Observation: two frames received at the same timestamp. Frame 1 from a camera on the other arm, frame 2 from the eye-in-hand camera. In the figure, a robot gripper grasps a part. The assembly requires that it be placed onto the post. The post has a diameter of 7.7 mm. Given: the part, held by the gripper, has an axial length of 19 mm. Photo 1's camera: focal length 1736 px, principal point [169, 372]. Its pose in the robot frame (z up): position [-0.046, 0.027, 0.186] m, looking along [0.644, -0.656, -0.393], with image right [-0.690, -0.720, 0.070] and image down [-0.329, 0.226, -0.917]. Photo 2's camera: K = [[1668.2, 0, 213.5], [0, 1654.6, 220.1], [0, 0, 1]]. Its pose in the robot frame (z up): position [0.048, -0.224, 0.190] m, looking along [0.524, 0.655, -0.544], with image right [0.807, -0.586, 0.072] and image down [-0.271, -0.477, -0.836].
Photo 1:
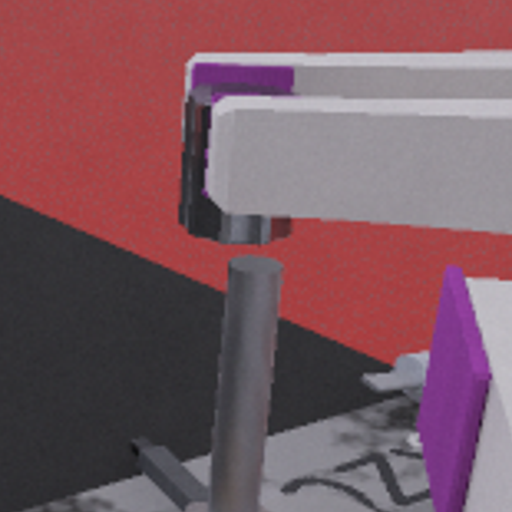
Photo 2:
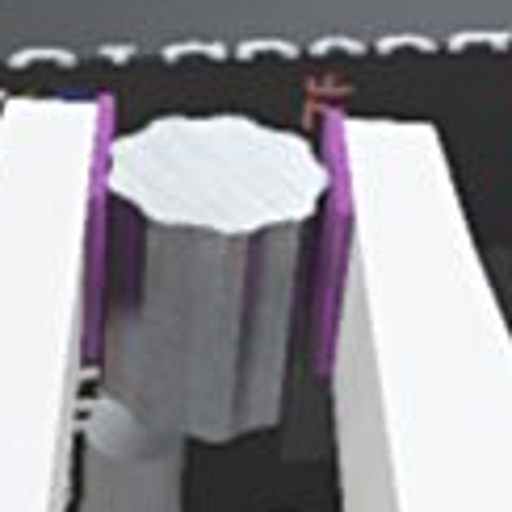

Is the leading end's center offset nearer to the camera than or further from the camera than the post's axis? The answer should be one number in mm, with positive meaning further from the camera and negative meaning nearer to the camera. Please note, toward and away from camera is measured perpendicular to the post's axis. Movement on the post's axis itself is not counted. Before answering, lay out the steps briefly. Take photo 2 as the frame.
Photo 2: leading end at [200, 376], post at [135, 429]
Photo 1: leading end at [235, 227], post at [256, 264]
Let g be the gap along the axis, d the offset away from photo 2's camera, and s the offset to the right in photo 2
s ≈ 4.8 mm
In photo 2 it looks 4.4 mm out along the axis: 0.76 g + 0.65 d - 0.02 s = 4.4
In photo 1 it looks -3.4 mm across the axis (right is positive): -0.98 d - 0.19 s = -3.4
Solving: g = 3.7 mm, d = 2.5 mm
Answer: 2.5

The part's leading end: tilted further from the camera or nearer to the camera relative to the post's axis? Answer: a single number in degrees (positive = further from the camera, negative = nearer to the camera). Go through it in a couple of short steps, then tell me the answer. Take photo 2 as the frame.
If it were straight, the part would be seen about 52° from end-on
It's seen about 52° from end-on
Its tail end leans 52 - 52 = 0°
Answer: 0
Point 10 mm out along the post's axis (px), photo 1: [262, 195]
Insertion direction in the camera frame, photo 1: [-0.07, 0.92, 0.39]
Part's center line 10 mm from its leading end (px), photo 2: [209, 270]
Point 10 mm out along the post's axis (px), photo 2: [141, 327]
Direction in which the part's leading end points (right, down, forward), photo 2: [-0.07, 0.84, 0.54]
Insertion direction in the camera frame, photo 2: [-0.07, 0.84, 0.54]
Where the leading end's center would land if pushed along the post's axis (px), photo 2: [197, 413]
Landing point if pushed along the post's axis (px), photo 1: [233, 252]
